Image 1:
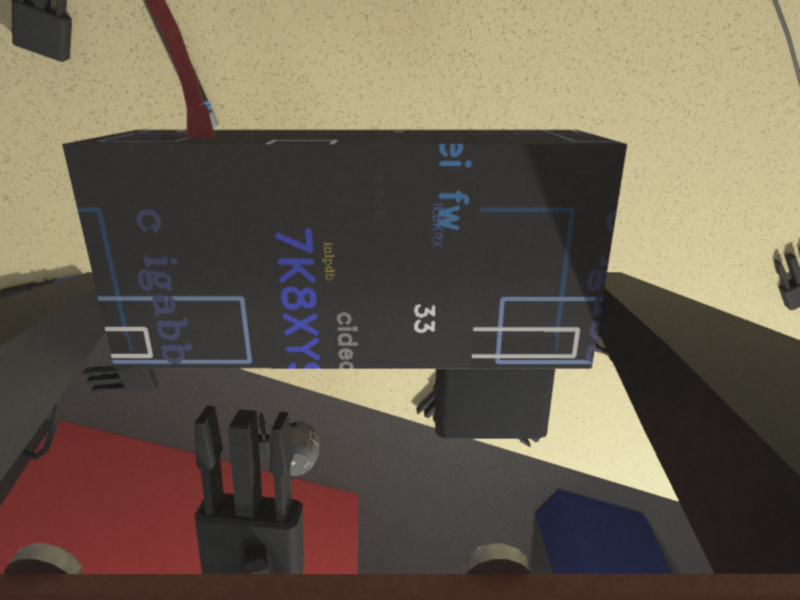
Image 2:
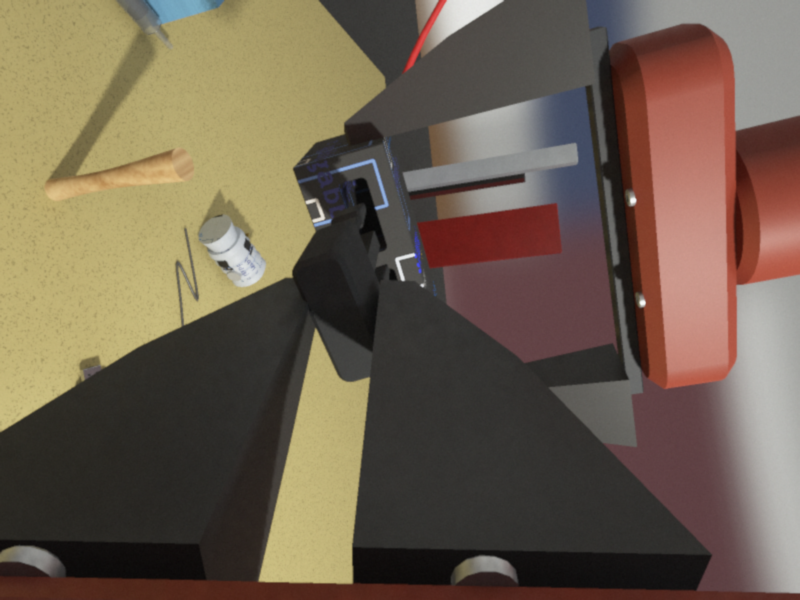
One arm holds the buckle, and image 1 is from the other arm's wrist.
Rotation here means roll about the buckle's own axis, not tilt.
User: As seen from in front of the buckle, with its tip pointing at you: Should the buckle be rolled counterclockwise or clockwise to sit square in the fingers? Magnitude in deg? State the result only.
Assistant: Counterclockwise, 21°
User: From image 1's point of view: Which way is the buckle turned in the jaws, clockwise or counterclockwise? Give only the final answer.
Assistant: Clockwise
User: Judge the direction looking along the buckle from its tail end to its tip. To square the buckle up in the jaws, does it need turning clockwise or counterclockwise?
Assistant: Clockwise
